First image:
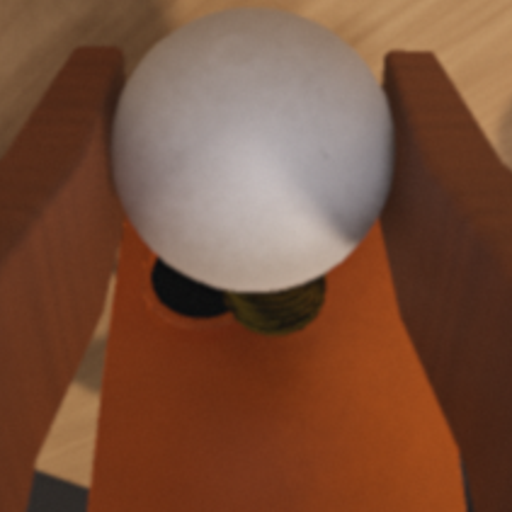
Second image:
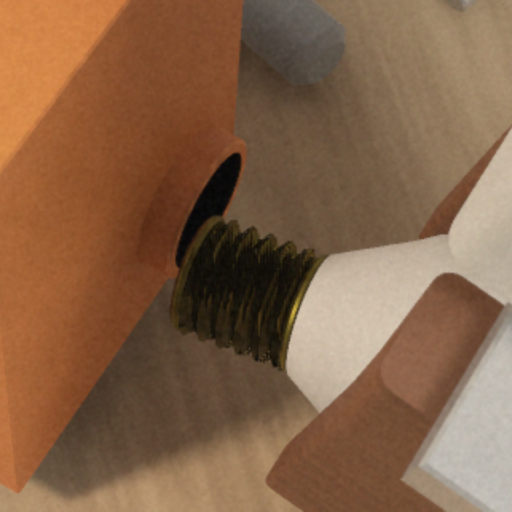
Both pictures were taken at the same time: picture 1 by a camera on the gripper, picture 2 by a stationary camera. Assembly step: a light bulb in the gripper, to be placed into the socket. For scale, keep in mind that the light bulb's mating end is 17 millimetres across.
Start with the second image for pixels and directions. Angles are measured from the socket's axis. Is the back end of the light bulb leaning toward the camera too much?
Yes

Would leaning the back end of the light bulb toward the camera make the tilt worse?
Yes

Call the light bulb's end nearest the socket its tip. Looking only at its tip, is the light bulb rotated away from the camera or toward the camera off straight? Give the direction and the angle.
Away from the camera, 2°

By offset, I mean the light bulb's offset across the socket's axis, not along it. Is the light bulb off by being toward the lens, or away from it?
Toward the lens, 11.7 mm.

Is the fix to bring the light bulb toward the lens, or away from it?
Away from the lens, 11.7 mm.

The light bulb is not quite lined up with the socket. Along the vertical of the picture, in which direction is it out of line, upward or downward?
Downward

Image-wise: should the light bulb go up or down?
Up

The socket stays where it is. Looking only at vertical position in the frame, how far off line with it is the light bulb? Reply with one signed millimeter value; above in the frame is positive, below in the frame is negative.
-8.3 mm

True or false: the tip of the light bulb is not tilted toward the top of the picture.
True
